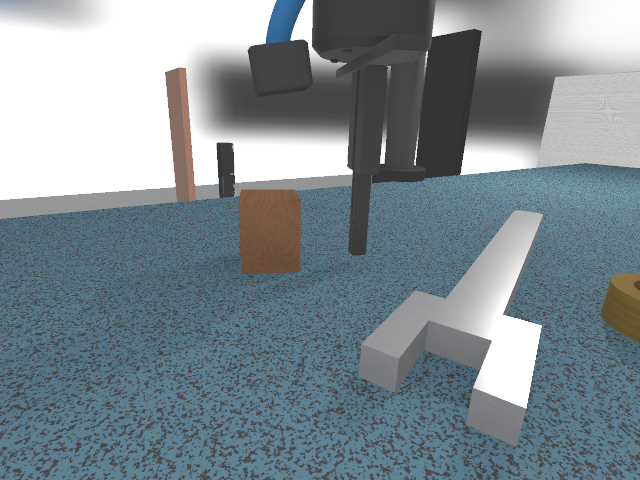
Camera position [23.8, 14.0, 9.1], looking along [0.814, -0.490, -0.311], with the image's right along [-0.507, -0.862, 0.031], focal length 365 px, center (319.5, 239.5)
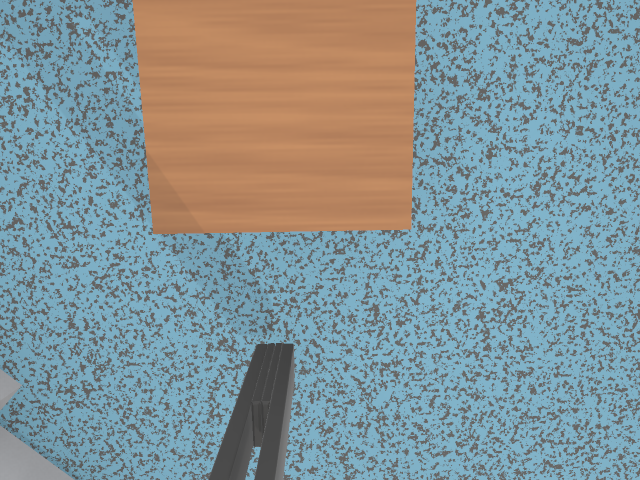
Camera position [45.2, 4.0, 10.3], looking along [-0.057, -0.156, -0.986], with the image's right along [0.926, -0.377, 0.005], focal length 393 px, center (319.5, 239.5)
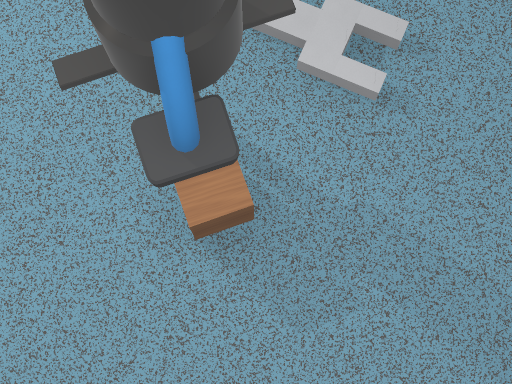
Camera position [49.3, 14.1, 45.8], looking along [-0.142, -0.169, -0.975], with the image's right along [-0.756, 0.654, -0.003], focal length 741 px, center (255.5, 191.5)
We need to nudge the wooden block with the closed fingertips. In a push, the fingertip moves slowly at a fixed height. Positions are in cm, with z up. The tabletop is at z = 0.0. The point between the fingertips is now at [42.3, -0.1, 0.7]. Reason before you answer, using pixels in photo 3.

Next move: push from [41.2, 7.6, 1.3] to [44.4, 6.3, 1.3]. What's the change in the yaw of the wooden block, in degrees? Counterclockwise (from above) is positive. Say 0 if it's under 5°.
Center of mass: [213, 195]
Path: [287, 188] to [235, 206]
Looking along the push, its line passes 0.9 cm left of the center of mass.
Pushing on the left turns it clockwise.
Answer: -11
